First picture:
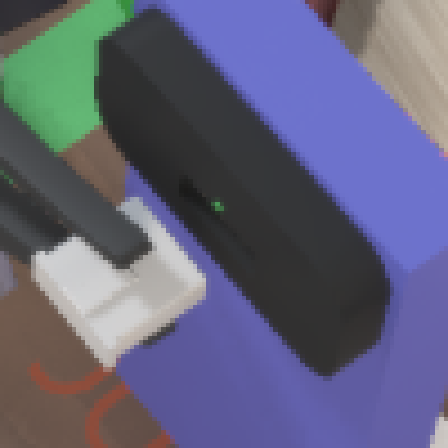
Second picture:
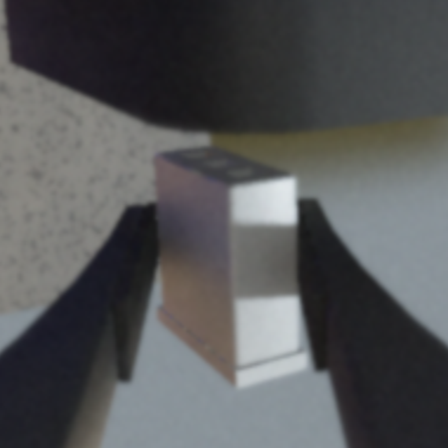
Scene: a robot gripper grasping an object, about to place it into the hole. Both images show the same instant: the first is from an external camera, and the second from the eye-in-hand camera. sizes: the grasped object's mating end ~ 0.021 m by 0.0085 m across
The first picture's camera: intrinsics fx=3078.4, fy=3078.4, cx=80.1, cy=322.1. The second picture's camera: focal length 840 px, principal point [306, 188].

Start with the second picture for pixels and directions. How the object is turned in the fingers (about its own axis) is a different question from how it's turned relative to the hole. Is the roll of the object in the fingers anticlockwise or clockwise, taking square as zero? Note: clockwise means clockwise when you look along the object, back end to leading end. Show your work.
Across its leading end, its midline runs from [186, 167] to [252, 158]
Square in the fingers, that would run from [183, 164] to [257, 162]
So it's rolled about 27° clockwise
=> Clockwise
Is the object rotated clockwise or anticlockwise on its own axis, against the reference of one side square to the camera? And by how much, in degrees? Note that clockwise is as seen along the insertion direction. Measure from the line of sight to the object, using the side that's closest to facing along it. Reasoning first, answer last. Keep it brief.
Across its leading end, its midline runs from [186, 167] to [252, 158]
Square to the camera, that would run from [183, 164] to [257, 162]
So it's rolled about 26° clockwise
=> Clockwise, 26 deg
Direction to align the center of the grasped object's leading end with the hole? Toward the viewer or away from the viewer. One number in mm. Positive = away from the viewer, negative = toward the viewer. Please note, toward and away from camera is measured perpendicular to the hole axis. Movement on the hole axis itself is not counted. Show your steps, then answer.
The second picture: leading end at [220, 163], hole at [190, 74]
The first picture: leading end at [171, 246], hole at [216, 224]
Let g be the gap along the axis, d the offset away from the second picture's camera, and s the offset to the right in the second picture
s ≈ 3.0 mm
In the second picture it looks 10.3 mm out along the axis: 0.99 g - 0.12 d = 10.3
In the first picture it looks -1.2 mm across the axis (down is positive): 0.73 d - 0.69 s = -1.2
Solving: g = 10.5 mm, d = 1.2 mm
=> -1.2
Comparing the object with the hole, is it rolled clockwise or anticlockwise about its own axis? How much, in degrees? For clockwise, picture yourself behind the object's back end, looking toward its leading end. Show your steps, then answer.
Across its leading end, its midline runs from [186, 167] to [252, 158]
Matched to the hole, that would run from [185, 167] to [253, 159]
So it's rolled about 2° clockwise
=> Clockwise, 2 deg
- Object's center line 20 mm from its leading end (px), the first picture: [81, 306]
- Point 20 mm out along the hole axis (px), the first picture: [129, 283]
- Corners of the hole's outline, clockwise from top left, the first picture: [181, 170], [254, 255], [251, 277], [179, 193]
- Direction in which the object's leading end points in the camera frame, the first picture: [0.80, -0.54, 0.26]
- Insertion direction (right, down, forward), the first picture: [0.80, -0.54, 0.27]
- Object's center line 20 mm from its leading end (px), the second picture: [226, 323]
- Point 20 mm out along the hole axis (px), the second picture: [198, 245]
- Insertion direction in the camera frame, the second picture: [-0.01, -0.97, -0.26]
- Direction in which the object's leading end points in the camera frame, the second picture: [-0.01, -0.97, -0.25]
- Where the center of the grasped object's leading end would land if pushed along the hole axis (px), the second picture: [216, 72]
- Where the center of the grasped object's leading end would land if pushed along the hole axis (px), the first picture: [217, 215]
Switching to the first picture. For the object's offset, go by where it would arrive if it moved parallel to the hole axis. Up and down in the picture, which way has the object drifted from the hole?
Up
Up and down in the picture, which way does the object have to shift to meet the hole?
Down
